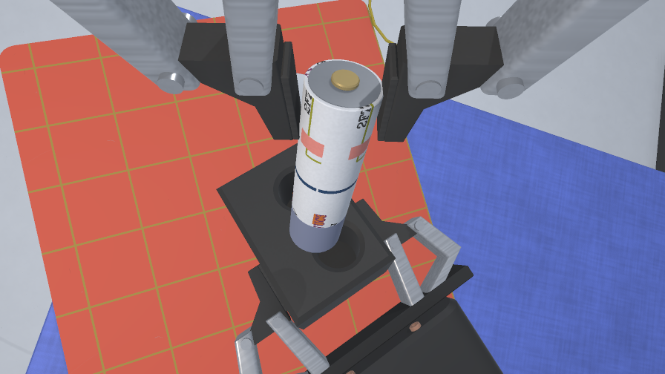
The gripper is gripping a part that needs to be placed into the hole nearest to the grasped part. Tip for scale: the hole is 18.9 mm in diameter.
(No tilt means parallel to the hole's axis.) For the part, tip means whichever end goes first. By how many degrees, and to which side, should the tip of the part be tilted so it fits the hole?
8° to the right

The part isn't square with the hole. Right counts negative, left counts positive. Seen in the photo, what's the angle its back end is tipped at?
-8°

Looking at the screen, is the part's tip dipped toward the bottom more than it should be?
Yes

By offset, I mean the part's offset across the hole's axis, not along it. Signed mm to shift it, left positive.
-8.5 mm

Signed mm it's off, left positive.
8.5 mm
